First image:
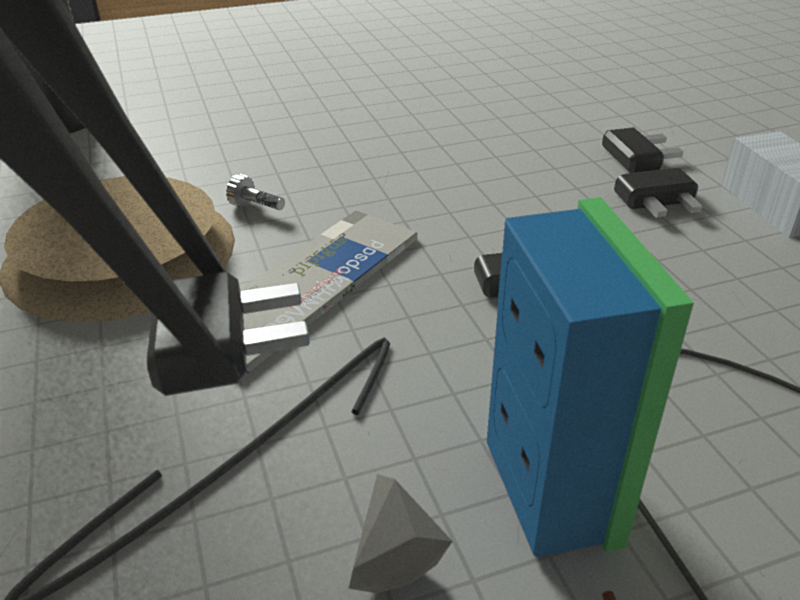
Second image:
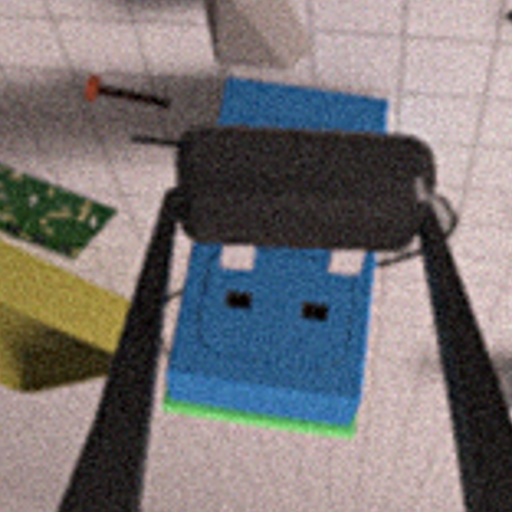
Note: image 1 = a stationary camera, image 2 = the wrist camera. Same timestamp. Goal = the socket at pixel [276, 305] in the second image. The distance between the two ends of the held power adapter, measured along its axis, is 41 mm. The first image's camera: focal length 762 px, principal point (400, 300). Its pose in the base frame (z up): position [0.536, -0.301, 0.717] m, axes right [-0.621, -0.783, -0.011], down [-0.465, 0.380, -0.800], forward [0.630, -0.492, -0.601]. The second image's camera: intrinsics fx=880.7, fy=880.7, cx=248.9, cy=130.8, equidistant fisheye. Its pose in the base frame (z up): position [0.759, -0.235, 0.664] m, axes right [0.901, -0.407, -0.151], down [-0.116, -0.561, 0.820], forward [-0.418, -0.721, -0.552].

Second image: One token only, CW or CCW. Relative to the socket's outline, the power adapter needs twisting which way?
CW

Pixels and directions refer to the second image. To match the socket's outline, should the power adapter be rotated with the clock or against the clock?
with

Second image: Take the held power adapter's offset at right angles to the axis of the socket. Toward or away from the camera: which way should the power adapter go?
Away from the camera

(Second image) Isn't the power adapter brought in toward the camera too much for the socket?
Yes
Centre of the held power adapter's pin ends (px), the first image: (304, 312)
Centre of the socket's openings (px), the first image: (526, 331)
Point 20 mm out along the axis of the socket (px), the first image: (464, 340)
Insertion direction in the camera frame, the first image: [0.98, -0.14, 0.17]
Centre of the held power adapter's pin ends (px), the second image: (290, 263)
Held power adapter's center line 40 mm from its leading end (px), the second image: (308, 158)
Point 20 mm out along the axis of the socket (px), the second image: (280, 277)
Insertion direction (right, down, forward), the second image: [-0.03, 0.55, 0.83]
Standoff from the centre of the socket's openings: 68 mm
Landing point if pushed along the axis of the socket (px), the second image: (273, 366)
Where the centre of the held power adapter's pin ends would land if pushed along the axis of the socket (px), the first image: (530, 280)

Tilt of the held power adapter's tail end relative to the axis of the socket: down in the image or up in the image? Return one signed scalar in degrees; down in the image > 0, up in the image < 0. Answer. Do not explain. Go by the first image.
1.0

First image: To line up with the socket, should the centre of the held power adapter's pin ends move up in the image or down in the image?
Down

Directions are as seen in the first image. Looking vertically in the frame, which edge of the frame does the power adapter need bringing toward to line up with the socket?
The bottom edge
